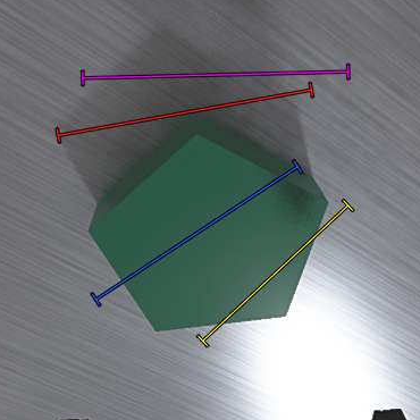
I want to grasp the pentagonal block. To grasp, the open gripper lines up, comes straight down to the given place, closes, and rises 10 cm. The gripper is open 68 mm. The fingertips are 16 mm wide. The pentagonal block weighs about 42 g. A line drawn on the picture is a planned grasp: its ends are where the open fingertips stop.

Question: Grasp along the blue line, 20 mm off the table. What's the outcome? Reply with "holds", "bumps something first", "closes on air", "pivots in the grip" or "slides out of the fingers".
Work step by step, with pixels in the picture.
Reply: Open fingertips: (95, 299) and (297, 166)
Way in: clear.
Between the pads: nothing. They close 4 mm short of it.
Answer: closes on air
